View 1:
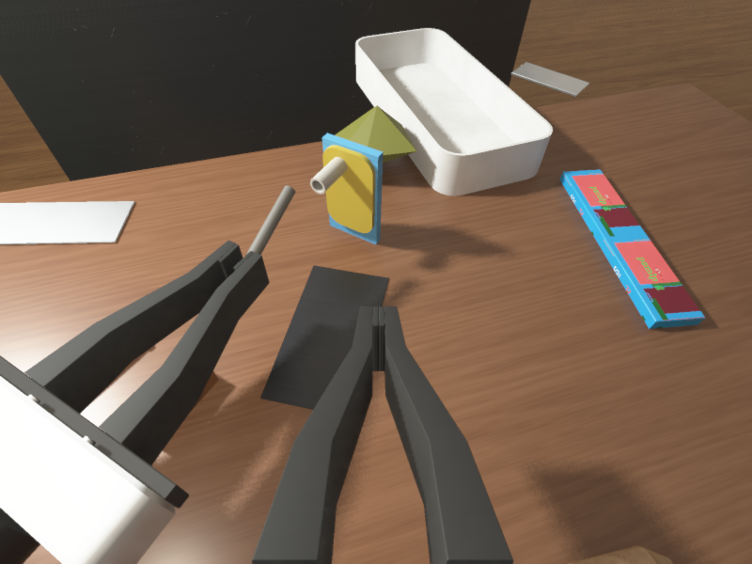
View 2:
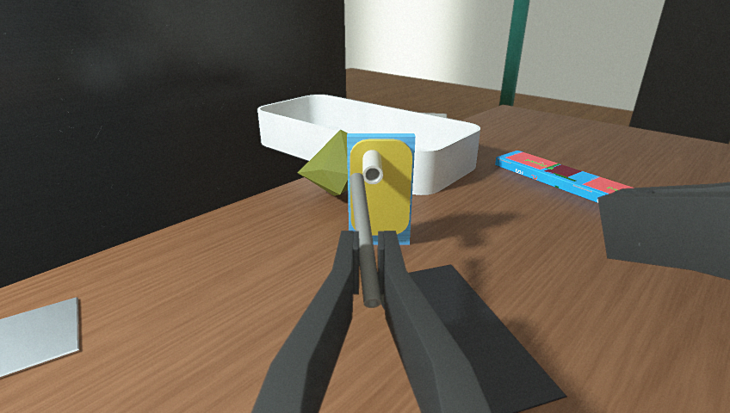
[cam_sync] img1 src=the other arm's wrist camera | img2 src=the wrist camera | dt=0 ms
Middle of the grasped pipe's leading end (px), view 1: (290, 189)
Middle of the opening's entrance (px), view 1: (317, 186)
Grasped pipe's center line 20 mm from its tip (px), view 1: (274, 216)
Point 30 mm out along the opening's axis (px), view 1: (288, 214)
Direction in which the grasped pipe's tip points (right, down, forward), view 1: [0.39, -0.87, 0.31]
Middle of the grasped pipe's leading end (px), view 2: (356, 177)
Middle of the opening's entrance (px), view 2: (372, 175)
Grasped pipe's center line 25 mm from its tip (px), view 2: (361, 211)
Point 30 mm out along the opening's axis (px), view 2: (373, 198)
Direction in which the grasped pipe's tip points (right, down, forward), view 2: [-0.10, -0.71, 0.70]
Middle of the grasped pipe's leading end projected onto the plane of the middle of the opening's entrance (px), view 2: (357, 167)
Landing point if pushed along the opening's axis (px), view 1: (305, 175)
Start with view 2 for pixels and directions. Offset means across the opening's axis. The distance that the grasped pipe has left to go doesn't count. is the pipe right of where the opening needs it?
no
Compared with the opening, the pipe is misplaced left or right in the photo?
Left
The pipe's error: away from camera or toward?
Toward the camera.
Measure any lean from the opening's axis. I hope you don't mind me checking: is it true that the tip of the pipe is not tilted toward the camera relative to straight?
No
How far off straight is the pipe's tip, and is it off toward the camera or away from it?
18.3°, toward the camera
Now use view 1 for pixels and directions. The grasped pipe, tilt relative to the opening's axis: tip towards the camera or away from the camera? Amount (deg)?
10.7° towards
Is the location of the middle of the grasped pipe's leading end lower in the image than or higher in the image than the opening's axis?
Higher
